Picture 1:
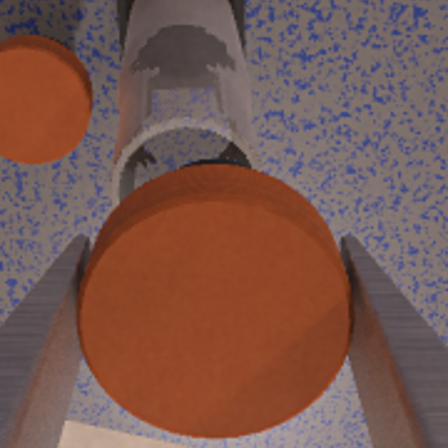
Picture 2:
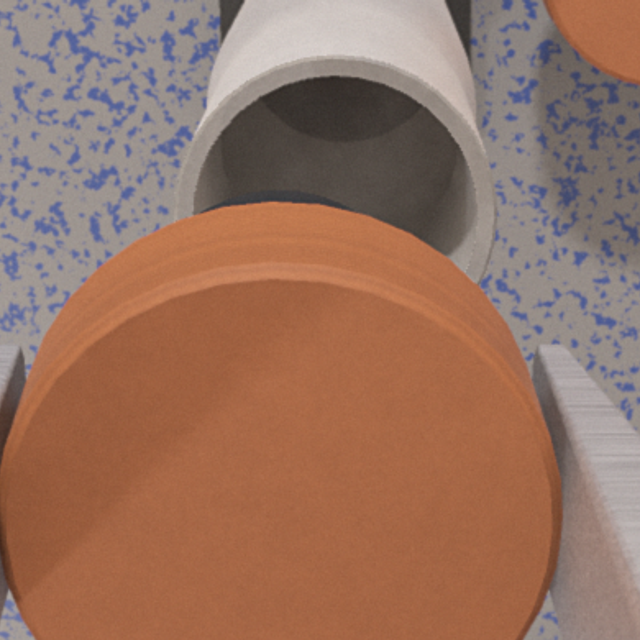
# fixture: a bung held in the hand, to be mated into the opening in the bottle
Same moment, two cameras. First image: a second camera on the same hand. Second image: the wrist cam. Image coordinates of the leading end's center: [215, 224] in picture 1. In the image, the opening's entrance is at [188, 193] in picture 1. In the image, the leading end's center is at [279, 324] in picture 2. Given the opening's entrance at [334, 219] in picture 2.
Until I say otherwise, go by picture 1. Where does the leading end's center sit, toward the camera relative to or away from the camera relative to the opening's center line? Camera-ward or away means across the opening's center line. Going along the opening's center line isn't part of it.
toward
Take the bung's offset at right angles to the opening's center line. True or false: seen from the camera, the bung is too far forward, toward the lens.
True
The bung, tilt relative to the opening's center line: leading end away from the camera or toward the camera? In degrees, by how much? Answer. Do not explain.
5° away
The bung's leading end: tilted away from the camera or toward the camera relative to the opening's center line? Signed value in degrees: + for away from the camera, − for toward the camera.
5
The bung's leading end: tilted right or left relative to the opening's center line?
right
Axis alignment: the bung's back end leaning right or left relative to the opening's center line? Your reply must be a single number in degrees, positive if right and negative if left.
-2
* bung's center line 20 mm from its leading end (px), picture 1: [215, 262]
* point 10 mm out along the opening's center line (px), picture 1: [188, 211]
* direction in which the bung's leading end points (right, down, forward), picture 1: [0.00, -0.43, 0.90]
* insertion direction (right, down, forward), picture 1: [-0.04, -0.51, 0.86]
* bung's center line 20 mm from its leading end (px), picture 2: [279, 403]
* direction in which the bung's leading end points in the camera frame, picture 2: [0.00, -0.43, 0.90]
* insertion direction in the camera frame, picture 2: [0.04, -0.35, 0.94]
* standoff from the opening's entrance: 27.0 mm
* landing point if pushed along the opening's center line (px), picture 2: [288, 259]
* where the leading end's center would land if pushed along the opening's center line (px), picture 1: [210, 174]
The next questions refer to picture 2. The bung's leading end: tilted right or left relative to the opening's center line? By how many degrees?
2° left
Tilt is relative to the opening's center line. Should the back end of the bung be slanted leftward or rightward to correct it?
It should be slanted leftward.
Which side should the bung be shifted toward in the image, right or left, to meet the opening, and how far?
Right, 5.5 mm
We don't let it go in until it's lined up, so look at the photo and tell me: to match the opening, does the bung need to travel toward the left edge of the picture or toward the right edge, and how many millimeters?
Toward the right edge, 5.5 mm
